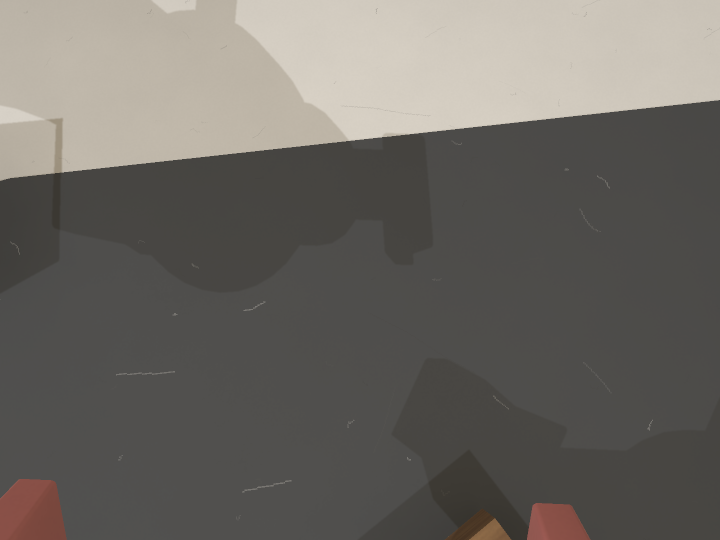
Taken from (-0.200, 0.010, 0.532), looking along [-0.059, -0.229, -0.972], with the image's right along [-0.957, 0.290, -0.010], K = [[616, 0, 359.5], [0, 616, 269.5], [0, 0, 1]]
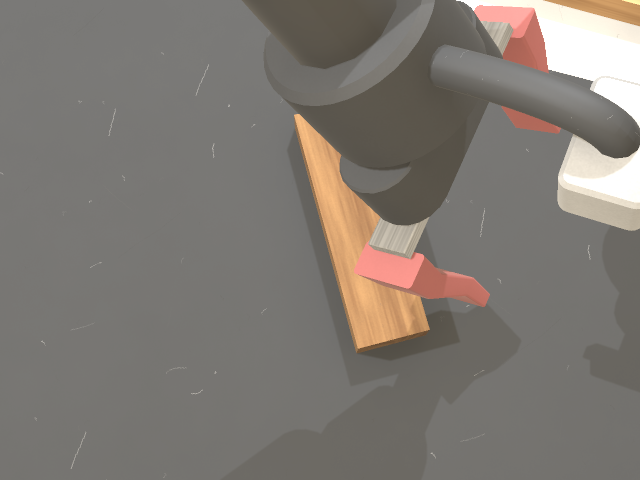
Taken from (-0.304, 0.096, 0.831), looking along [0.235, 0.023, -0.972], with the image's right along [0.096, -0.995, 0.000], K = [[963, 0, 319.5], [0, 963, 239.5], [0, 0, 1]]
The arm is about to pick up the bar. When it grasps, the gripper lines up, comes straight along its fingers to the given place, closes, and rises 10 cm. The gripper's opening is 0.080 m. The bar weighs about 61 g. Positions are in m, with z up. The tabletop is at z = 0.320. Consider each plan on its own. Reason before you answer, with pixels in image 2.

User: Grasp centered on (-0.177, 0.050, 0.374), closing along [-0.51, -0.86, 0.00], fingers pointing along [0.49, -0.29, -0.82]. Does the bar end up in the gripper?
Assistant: Open fingertips: (371, 171) and (506, 263)
Their height above the table: 0.054 m
Way in: clear.
Between the pads: nothing. They close 0.034 m short of it.
Answer: No.

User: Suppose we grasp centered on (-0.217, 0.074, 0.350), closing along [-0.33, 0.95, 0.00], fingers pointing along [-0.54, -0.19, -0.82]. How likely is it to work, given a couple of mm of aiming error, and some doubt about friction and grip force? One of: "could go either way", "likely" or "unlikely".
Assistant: Open fingertips: (304, 320) and (457, 283)
Their height above the table: 0.030 m
Way in: clear.
Between the pads: nothing. They close 0.005 m short of it.
Answer: unlikely

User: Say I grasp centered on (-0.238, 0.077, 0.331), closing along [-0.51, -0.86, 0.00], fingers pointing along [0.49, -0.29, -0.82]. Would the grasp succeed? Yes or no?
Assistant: Open fingertips: (307, 301) and (433, 391)
Their height above the table: 0.011 m
Way in: clear.
The fingers overlap it by 0.010 m from their tips.
They meet a corner or a slope.
That's too steep for friction to hold.
Answer: No
